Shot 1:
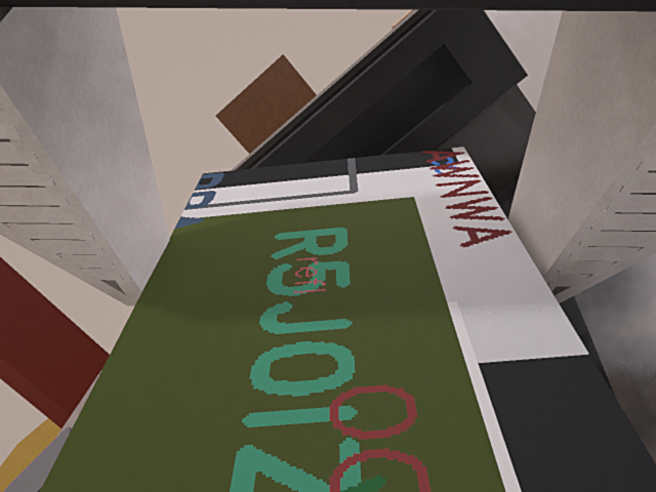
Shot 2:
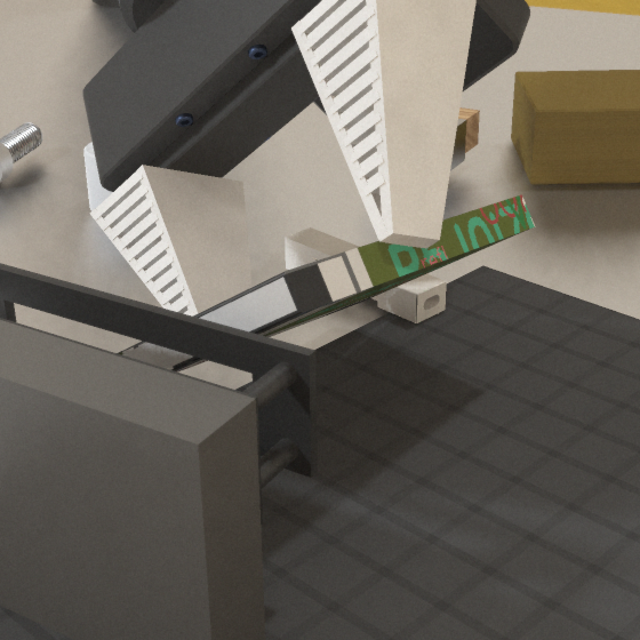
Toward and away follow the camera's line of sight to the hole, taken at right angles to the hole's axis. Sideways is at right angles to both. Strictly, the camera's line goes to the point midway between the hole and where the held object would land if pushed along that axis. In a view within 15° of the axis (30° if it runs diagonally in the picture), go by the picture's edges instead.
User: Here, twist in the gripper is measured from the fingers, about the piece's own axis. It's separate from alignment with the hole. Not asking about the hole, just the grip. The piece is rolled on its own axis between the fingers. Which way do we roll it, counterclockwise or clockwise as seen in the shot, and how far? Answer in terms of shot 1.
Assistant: Clockwise, 6.5°
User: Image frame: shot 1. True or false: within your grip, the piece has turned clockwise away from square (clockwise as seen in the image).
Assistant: False
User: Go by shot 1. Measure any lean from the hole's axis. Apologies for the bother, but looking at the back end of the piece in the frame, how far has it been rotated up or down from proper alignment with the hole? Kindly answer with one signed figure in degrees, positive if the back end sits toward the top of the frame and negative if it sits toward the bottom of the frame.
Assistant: -10.8°
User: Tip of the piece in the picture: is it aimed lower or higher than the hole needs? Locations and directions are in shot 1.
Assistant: higher
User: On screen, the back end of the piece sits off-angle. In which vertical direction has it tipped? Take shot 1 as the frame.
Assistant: Down
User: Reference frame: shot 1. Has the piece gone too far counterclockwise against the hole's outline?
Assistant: No
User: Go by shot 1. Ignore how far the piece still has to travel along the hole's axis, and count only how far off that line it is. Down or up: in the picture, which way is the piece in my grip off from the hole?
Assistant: down
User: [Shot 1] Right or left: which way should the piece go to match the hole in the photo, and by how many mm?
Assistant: Right, 6.4 mm
